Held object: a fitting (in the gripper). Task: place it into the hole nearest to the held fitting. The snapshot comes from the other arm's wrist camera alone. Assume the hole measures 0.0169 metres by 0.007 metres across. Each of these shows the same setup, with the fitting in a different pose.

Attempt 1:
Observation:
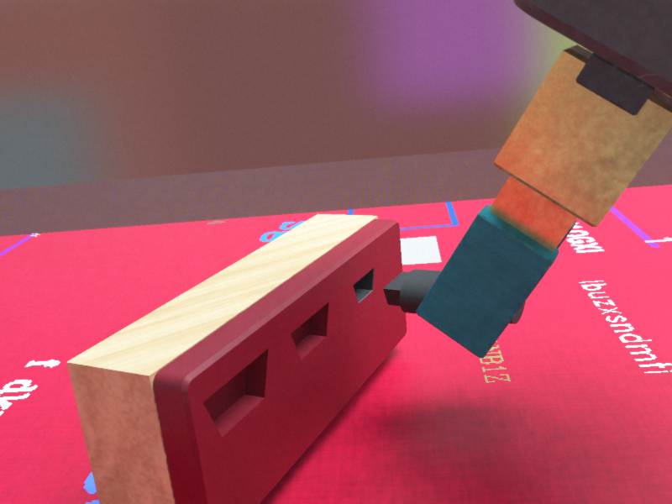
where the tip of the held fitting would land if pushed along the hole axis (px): (361, 286)
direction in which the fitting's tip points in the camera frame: [-0.88, -0.06, 0.46]

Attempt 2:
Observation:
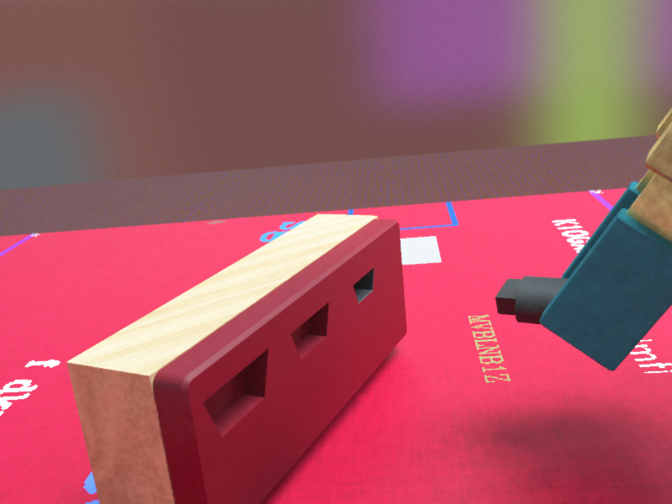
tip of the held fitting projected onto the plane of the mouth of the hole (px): (364, 286)
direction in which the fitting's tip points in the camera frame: [-0.89, -0.05, 0.45]
